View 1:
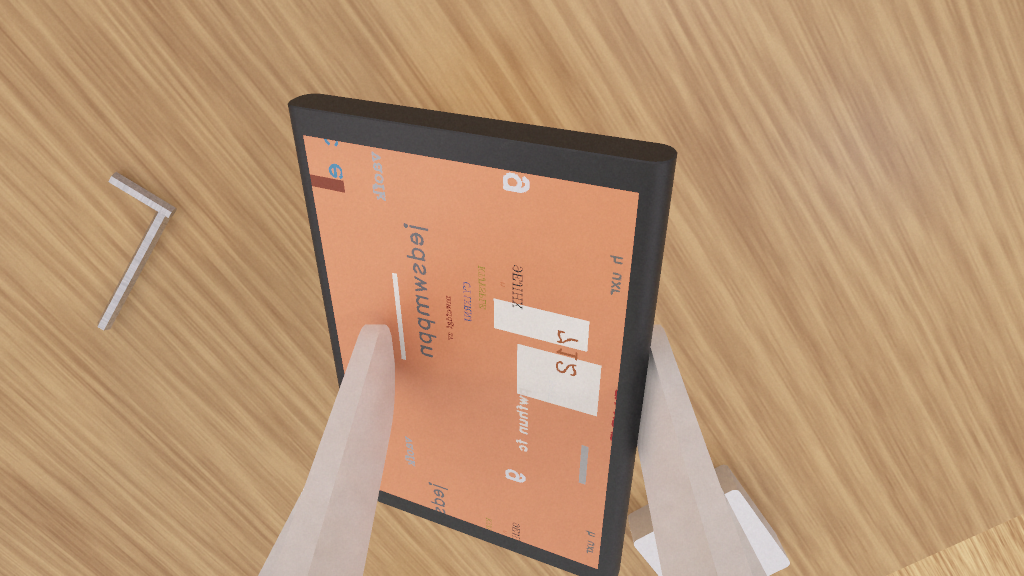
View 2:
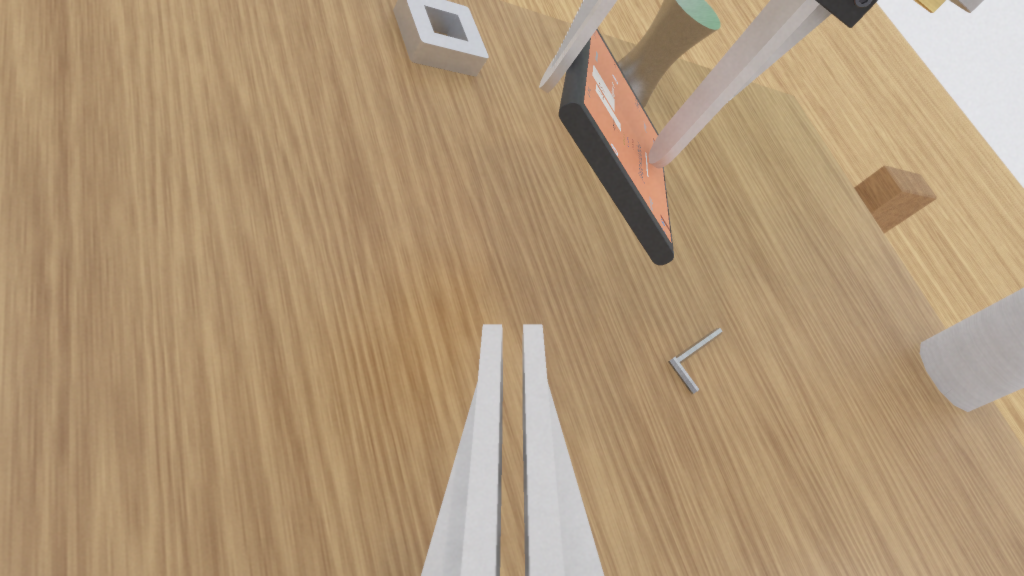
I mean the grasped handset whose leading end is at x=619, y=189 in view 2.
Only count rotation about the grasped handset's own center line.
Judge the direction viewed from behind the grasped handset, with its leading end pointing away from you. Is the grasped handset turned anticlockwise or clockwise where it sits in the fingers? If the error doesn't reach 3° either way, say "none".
Anticlockwise
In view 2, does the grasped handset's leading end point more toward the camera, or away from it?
Toward
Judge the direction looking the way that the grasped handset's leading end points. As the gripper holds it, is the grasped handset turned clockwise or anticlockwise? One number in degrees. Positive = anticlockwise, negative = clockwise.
23
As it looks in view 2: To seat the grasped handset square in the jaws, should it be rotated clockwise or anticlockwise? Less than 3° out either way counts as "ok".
Anticlockwise
